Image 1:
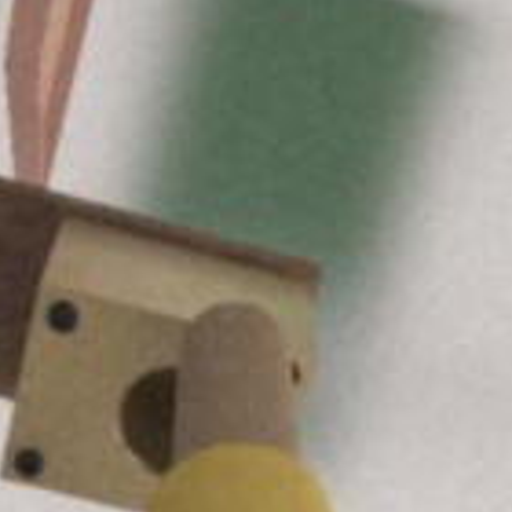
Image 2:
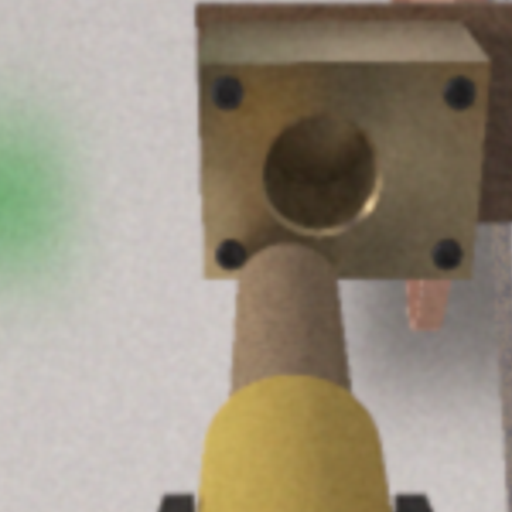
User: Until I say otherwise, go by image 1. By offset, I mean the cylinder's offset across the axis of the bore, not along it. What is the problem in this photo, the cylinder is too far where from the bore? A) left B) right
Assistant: B

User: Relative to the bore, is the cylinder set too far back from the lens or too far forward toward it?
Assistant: Too far forward toward the lens, 18.5 mm.

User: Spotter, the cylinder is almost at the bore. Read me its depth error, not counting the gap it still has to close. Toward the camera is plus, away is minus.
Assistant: +18.5 mm

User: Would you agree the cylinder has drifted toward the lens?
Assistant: Yes
